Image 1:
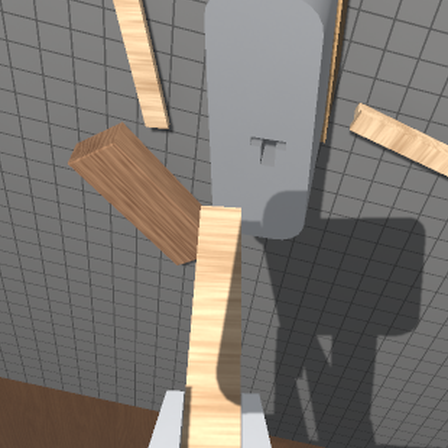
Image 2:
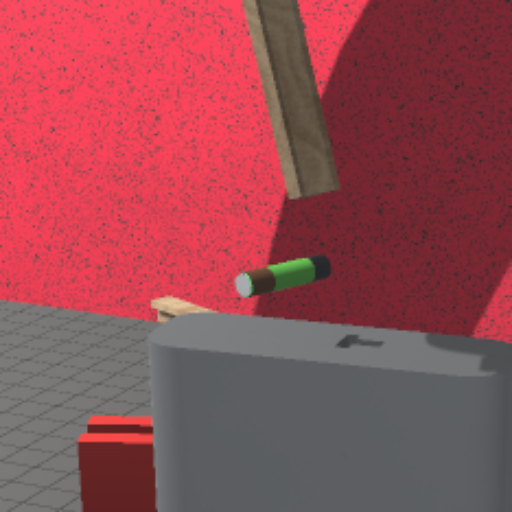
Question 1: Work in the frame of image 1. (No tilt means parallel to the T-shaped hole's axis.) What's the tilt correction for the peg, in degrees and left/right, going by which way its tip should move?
7.2° right

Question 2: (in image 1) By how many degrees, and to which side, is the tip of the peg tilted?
7.2° to the left

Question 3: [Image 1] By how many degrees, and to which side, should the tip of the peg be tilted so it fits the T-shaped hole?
7.2° to the right

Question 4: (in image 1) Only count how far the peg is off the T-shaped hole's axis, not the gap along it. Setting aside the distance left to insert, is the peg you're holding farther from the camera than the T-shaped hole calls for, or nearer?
Nearer

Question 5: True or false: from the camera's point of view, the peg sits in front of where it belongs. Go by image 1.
True

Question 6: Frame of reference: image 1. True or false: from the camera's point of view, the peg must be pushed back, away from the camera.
True

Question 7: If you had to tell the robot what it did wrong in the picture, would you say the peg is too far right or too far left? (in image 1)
I'd say it's too far left.

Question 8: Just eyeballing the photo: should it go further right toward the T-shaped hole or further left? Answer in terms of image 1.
It should go further right.

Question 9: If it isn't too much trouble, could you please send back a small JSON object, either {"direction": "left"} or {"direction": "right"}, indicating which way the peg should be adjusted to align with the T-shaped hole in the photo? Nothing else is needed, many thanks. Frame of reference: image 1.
{"direction": "right"}

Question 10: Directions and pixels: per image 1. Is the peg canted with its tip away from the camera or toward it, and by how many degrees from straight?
Tip away from the camera, 18.3°

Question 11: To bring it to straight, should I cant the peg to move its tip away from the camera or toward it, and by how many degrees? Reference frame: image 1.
Tip toward the camera, 18.3°
